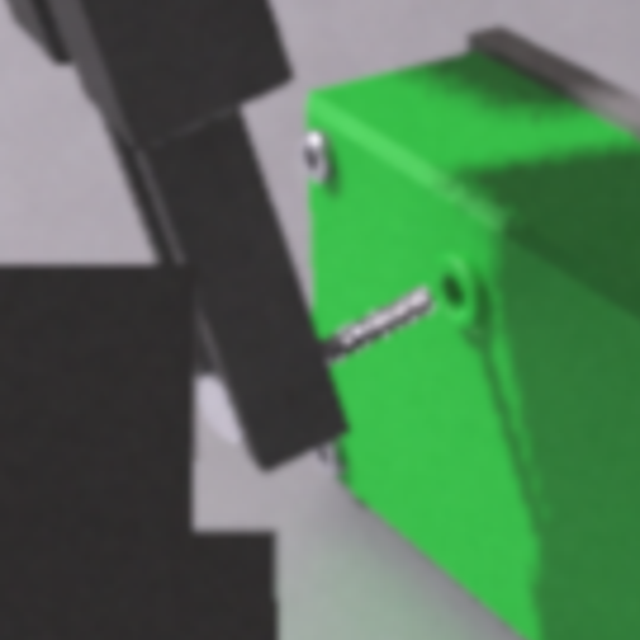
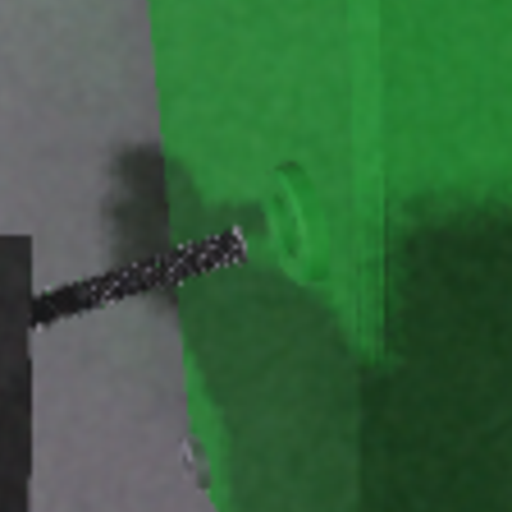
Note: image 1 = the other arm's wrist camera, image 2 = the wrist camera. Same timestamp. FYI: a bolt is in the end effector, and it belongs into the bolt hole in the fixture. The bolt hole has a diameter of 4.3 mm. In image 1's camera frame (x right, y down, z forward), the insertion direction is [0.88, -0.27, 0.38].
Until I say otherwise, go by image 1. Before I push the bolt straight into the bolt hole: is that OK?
Not yet. Tilt the bolt's back end 10° up in the image and 4° farther from the camera, pivoting on its tip. Then slide it straight in.
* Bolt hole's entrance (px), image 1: [452, 296]
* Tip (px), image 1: [426, 299]
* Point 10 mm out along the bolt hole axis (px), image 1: [369, 320]
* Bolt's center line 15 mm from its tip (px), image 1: [313, 359]
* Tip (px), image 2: [244, 242]
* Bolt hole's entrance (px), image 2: [282, 227]
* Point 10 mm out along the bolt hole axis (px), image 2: [151, 262]
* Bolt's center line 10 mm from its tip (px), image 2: [111, 286]
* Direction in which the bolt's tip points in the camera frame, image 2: [0.95, -0.31, -0.01]
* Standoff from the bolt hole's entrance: 3.2 mm
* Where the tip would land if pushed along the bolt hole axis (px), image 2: [285, 231]
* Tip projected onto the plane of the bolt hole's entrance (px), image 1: [452, 291]
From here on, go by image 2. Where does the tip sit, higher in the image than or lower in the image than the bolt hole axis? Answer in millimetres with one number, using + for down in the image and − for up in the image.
0.3
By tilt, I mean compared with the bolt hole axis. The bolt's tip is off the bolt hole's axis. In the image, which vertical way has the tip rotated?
Up
